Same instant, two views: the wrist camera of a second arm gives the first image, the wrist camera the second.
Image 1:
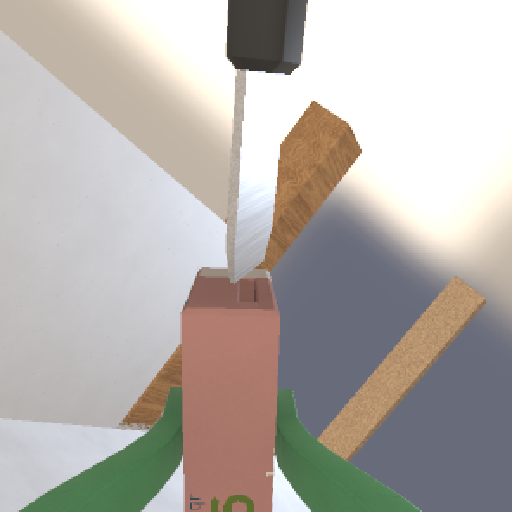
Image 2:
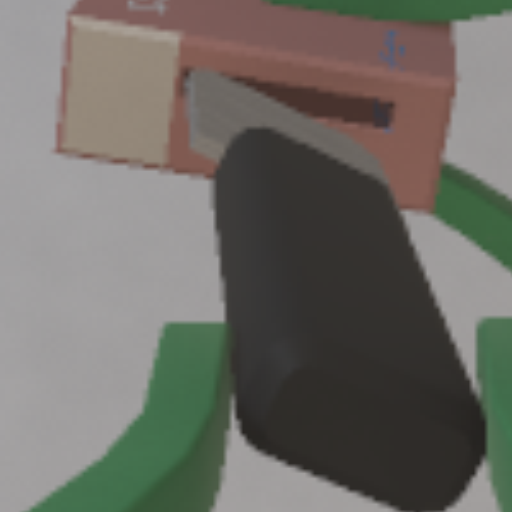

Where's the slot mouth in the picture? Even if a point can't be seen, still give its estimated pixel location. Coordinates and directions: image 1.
(247, 288)
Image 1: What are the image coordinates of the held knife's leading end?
(247, 271)
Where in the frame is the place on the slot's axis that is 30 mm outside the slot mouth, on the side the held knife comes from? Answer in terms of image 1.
(250, 145)
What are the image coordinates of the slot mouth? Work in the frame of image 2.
(286, 99)
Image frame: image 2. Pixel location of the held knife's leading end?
(279, 107)
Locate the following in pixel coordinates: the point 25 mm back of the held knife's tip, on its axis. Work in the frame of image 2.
(293, 157)
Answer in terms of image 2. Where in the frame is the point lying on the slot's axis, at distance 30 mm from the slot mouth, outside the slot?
(270, 168)
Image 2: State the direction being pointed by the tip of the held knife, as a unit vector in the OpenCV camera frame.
[-0.15, -0.38, 0.91]
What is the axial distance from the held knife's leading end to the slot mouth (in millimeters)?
3.9 mm
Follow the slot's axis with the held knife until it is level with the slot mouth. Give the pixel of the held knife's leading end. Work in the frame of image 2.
(281, 99)
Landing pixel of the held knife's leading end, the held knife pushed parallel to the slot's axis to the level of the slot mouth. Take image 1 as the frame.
(247, 288)
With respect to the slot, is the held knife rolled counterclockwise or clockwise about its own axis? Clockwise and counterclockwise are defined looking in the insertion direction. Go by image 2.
Clockwise
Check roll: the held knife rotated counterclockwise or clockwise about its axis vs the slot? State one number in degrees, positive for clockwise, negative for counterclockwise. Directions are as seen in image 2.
19
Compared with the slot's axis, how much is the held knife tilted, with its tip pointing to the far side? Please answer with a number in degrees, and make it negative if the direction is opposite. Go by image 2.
4
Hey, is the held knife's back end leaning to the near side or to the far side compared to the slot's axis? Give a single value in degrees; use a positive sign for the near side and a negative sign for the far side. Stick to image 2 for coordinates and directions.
4
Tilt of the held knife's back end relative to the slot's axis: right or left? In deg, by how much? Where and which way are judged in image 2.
Right, 7°
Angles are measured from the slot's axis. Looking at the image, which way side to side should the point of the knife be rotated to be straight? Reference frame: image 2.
Right
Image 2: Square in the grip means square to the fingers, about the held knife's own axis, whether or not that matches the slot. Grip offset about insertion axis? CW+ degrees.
+29°
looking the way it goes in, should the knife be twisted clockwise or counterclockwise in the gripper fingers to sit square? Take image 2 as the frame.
counterclockwise
